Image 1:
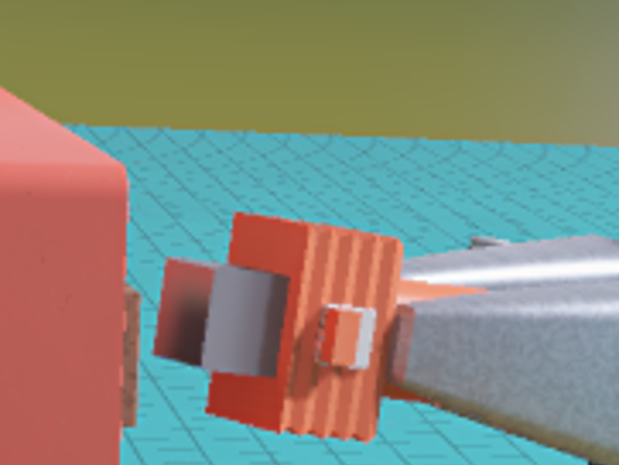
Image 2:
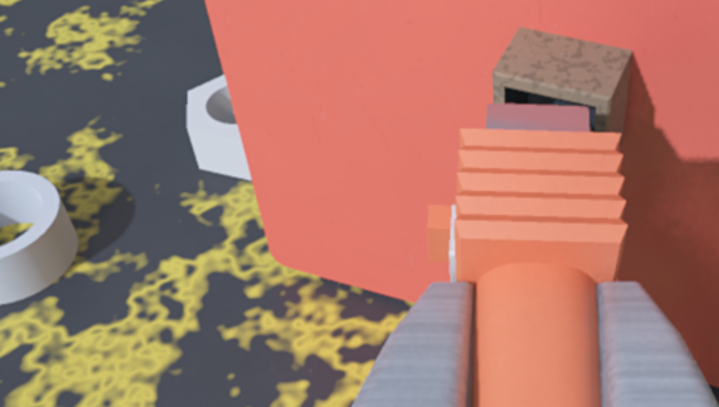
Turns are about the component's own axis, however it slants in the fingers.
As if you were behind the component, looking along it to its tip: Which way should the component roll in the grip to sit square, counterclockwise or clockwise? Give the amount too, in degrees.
counterclockwise, 3°
